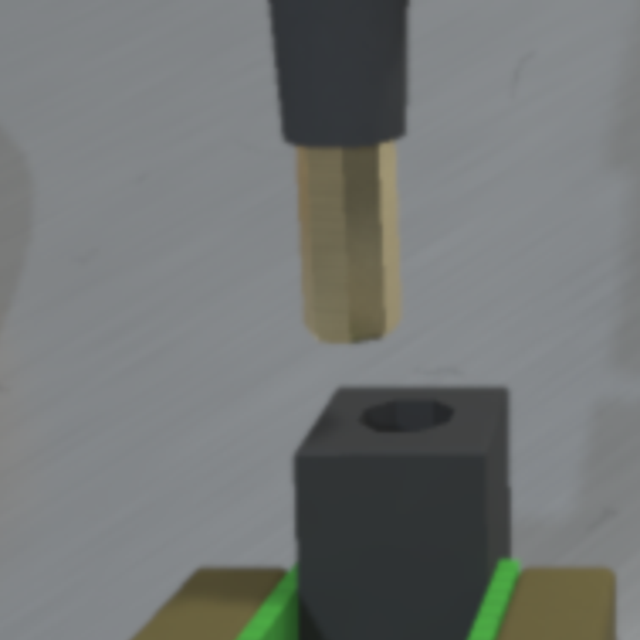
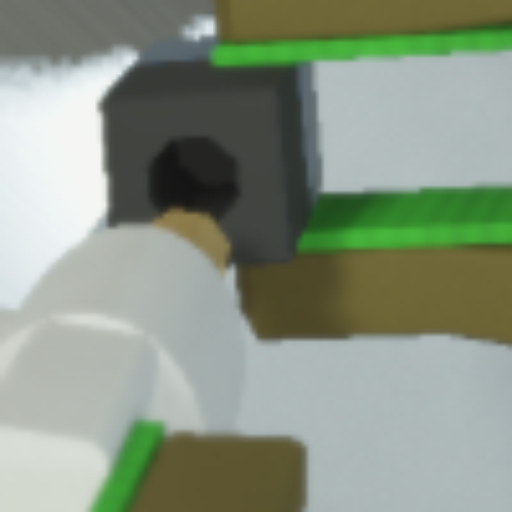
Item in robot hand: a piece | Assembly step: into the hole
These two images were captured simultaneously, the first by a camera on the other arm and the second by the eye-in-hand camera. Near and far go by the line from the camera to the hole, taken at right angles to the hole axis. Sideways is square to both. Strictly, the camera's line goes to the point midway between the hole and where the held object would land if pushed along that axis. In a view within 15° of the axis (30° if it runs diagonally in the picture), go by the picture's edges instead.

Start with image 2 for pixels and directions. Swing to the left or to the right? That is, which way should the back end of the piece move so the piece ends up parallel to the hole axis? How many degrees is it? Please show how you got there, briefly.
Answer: Tip at (184,253)
50 mm back along its center line: (72,479)
If it were straight, that would be at (56,470)
The difference has a component of 18.4 px to the right
At about 17.46 px/mm, that's 18.4 / 17.46 = 1.1 mm
Its back end leans asin(1.1 / 50) = 1° that way, so its tip points to the left
=> Left, 1°

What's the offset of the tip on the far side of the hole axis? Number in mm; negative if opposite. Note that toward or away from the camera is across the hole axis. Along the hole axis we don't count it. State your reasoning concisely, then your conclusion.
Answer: Image 2: tip at (184,253), hole at (193,182)
Image 1: tip at (353,330), hole at (406,415)
Let g be the gap along the axis, d the offset away from image 2's camera, and s the offset to the right in image 2
s ≈ 2.3 mm
In image 2 it looks 5.0 mm out along the axis: 0.26 g + 0.97 d - 0.02 s = 5.0
In image 1 it looks 6.7 mm out along the axis: 0.94 g + 0.25 d - 0.23 s = 6.7
Solving: g = 6.8 mm, d = 3.4 mm
=> +3.4

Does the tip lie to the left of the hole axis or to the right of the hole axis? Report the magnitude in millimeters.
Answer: Right, 2.3 mm

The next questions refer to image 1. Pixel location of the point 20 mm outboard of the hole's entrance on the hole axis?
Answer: (401,166)

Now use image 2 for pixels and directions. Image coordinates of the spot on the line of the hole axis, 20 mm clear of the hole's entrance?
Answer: (154,243)

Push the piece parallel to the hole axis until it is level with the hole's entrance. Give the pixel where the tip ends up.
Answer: (196,232)

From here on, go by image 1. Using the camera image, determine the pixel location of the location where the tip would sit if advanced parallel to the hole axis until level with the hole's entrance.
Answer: (355,415)

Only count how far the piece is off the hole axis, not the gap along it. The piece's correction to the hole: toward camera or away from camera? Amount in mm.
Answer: Toward camera, 0.9 mm.

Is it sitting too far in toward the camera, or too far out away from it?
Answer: Too far out away from it
